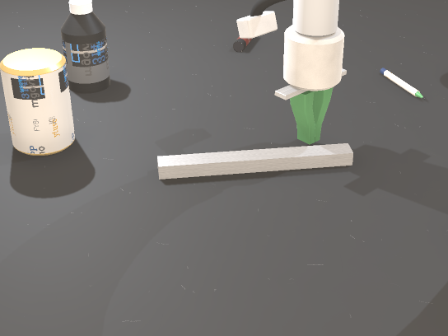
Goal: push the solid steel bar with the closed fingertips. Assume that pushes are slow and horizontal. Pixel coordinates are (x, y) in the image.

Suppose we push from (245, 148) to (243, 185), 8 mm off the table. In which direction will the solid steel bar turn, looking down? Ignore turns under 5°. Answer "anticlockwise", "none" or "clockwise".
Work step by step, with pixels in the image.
In the image, it goes mostly down.
The center of mass is at (256, 160).
The push's line passes left of the center of mass.
Pushing down, left of the center of mass, turns it counterclockwise.
Answer: anticlockwise
